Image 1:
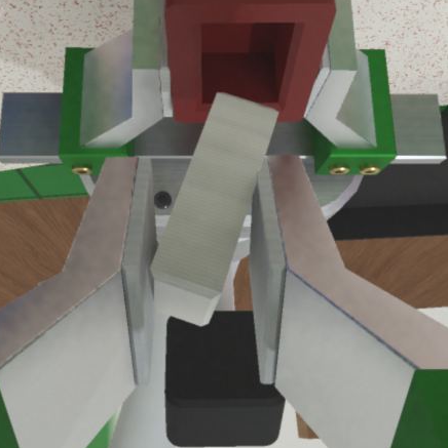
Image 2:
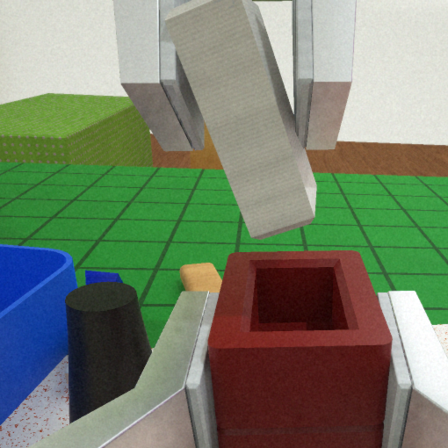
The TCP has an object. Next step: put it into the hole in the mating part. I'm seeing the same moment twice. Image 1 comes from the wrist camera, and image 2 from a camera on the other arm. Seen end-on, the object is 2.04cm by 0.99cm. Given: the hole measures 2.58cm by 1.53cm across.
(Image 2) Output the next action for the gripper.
Swing the object's tail end 19° right and 3° to the near side, pivoting on its leading end. Turn it 4° counterclockwise, as seen from its tail end. Move the object 2 mm to the near side. Then push it straight in.
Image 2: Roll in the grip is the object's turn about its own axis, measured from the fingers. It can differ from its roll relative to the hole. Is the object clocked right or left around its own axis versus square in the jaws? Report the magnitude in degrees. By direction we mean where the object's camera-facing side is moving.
5° left
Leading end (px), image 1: (240, 129)
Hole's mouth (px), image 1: (243, 72)
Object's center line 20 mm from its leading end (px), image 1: (203, 235)
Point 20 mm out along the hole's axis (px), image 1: (248, 173)
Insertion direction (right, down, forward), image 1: [-0.01, -0.91, 0.42]
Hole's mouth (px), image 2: (296, 289)
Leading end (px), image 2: (289, 214)
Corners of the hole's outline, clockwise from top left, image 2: (255, 262), (333, 261), (349, 325), (248, 327)
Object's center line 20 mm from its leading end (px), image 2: (244, 88)
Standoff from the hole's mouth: 13 mm
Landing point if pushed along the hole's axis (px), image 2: (290, 285)
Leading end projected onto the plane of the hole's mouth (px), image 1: (238, 66)
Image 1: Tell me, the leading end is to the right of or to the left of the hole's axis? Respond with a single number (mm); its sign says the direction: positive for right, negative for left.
-1
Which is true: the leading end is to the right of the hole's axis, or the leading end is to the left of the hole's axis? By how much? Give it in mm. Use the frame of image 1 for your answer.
1 mm left
